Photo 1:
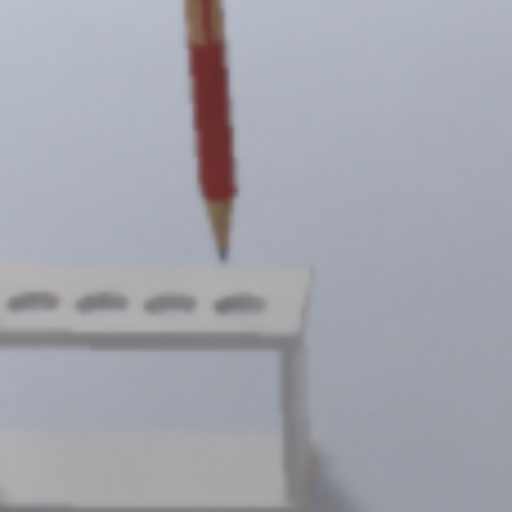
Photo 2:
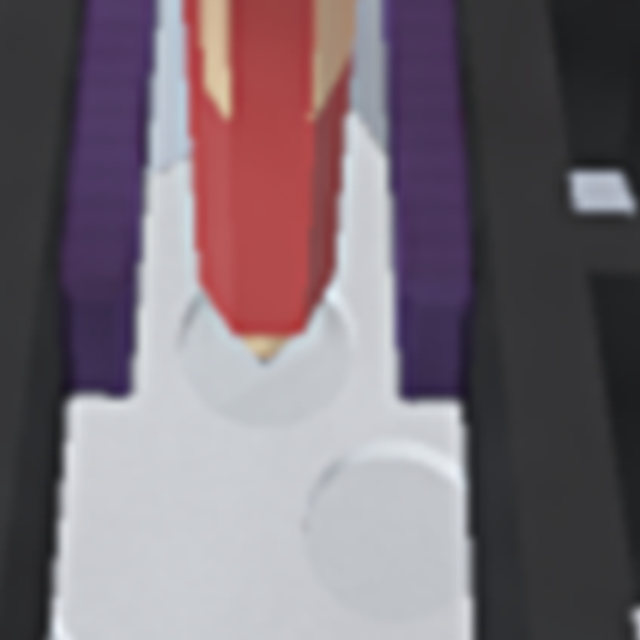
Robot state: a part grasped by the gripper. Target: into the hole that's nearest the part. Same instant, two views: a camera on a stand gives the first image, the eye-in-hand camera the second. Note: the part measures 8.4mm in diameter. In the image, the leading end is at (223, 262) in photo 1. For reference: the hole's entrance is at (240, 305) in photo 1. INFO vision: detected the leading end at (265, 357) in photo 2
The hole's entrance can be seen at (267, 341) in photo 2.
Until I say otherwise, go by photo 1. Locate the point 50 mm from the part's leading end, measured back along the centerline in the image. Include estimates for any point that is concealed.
(207, 51)

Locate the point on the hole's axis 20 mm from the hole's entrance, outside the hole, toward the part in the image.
(236, 224)

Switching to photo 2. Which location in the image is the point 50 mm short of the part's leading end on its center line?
(268, 72)

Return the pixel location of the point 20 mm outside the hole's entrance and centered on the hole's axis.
(262, 241)

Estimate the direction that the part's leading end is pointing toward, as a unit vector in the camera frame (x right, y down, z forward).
[0.00, 0.48, 0.87]

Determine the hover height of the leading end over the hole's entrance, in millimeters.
9.5 mm

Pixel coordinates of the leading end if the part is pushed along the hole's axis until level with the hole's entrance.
(267, 400)

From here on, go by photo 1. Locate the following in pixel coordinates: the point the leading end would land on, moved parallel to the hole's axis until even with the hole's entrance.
(225, 301)

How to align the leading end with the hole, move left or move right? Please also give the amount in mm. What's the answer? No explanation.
Right, 3.1 mm

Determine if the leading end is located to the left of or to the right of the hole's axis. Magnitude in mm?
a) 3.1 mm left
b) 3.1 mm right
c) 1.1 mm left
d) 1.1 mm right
a

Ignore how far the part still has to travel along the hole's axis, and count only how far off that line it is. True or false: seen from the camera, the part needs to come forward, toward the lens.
True

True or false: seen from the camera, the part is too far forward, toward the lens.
False

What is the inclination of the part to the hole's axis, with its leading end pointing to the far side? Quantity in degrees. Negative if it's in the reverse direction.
0

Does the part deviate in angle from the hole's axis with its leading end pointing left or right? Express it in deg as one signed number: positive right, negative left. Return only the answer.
2

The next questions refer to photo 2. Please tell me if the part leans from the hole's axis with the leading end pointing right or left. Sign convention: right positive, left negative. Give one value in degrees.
-1

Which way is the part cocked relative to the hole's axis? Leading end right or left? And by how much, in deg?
Left, 1 deg
